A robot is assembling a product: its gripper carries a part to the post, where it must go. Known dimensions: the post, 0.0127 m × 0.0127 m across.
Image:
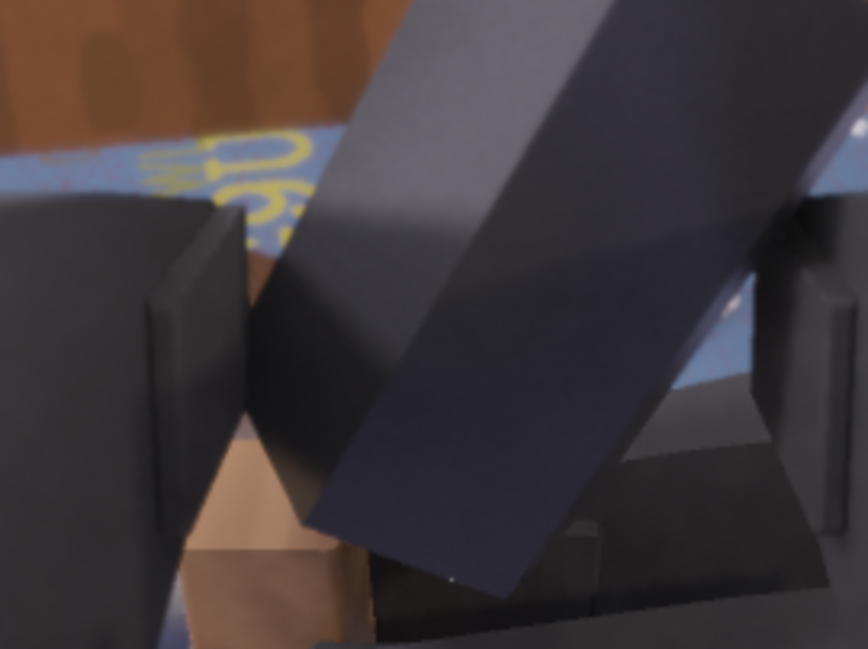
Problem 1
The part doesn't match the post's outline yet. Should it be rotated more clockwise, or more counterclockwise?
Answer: It should be rotated more counterclockwise.
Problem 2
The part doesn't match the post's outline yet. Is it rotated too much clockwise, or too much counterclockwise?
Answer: It's rotated too much clockwise.
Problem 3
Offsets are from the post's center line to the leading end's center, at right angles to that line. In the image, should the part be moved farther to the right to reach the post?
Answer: No
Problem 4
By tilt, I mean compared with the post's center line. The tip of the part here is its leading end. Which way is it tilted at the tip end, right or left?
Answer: left
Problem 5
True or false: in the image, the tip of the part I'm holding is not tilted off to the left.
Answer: False
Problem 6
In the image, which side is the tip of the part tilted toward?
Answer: Left
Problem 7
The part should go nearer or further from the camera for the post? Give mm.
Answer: Further, 4.6 mm.
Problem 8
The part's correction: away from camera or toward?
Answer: Away from the camera.
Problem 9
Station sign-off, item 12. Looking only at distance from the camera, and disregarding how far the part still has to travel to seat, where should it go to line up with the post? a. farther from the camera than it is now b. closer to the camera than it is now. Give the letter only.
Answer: a
